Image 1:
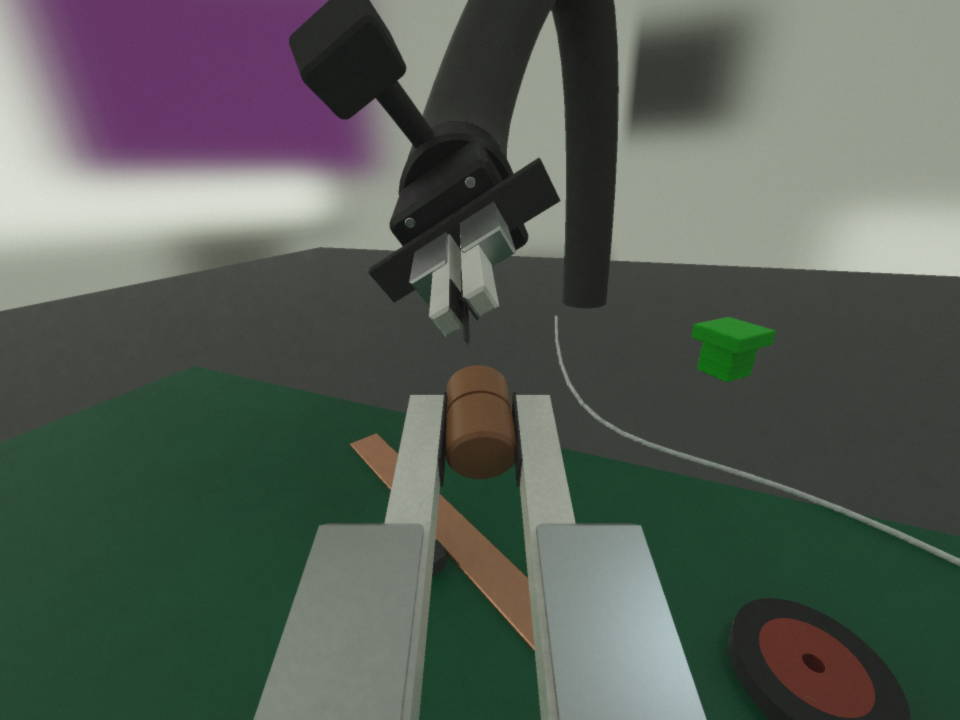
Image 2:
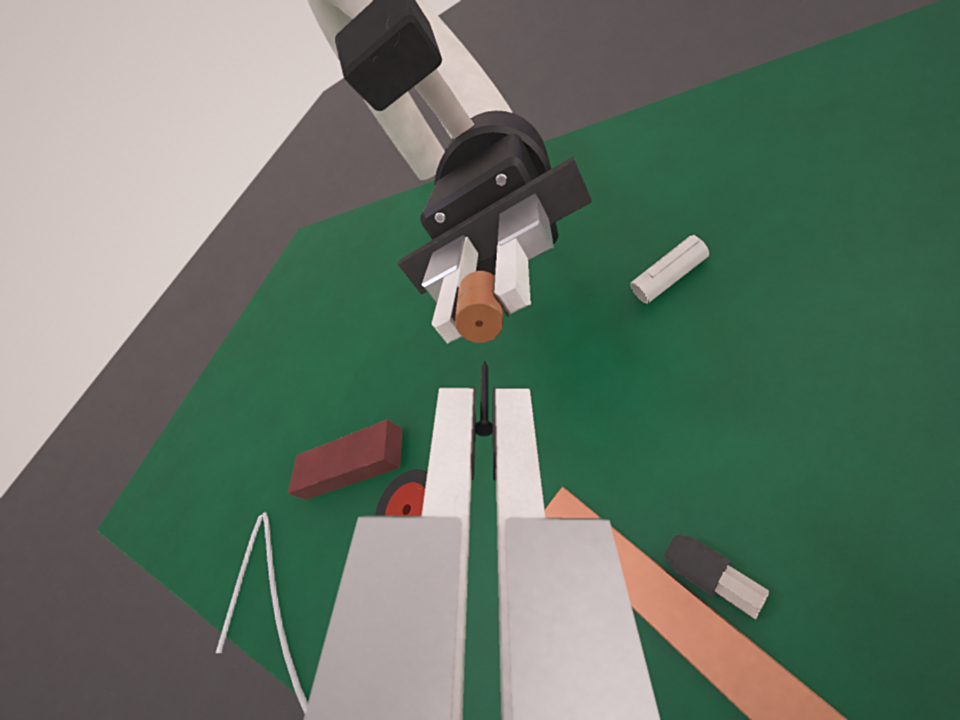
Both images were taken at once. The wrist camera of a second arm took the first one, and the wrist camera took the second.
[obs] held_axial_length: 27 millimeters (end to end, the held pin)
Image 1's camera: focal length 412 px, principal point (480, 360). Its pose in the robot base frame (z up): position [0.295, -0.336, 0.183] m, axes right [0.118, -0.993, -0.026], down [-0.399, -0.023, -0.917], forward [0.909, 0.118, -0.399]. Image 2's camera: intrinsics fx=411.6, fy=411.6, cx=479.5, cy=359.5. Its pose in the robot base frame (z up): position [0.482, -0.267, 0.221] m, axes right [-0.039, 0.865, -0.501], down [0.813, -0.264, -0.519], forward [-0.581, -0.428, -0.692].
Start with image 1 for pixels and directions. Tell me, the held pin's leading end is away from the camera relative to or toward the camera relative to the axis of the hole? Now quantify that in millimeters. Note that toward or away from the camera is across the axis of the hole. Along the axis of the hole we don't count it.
Away, 0.4 mm
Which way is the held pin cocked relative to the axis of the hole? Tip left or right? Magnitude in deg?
0°
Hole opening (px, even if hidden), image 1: (476, 388)
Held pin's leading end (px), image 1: (467, 345)
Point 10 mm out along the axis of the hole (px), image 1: (475, 365)
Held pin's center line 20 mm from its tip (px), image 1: (465, 312)
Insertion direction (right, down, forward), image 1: [0.06, 0.60, -0.80]
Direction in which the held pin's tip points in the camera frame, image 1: [0.05, 0.60, -0.80]
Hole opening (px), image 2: (479, 323)
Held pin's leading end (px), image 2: (484, 360)
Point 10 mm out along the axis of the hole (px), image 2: (478, 340)
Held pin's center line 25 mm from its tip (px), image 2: (484, 423)
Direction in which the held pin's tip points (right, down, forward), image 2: [0.02, -0.61, 0.79]
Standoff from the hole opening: 21.1 mm
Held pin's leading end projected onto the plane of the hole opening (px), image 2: (485, 322)
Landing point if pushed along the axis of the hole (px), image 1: (469, 389)
